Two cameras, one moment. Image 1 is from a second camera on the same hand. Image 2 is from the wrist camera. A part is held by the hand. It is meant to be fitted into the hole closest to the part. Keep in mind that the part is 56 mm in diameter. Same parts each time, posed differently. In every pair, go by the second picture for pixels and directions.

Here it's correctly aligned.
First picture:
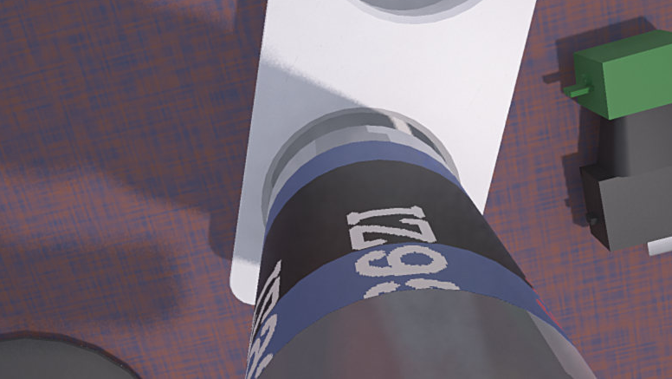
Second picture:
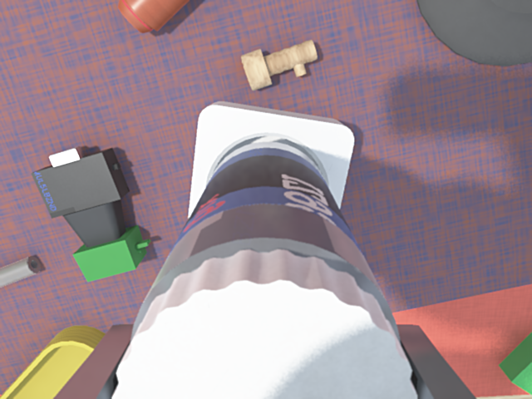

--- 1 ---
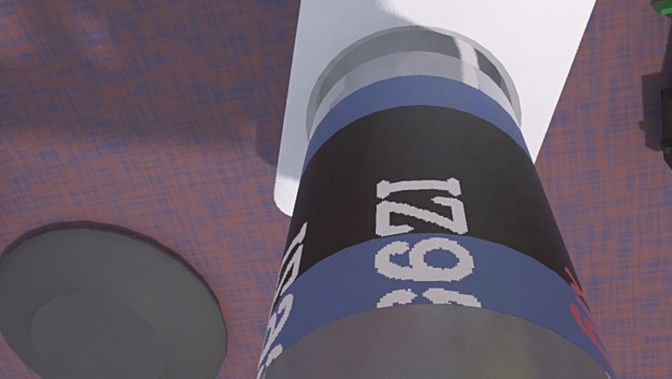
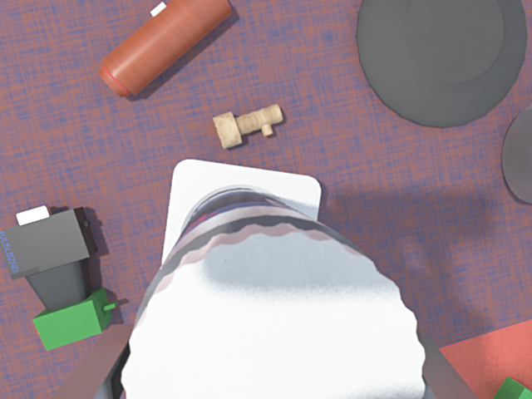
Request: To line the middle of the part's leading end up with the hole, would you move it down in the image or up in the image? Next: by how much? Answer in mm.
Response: down, 0.4 mm
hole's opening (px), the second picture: [240, 245]
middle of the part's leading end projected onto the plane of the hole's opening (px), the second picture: [240, 244]
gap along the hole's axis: 9.2 mm
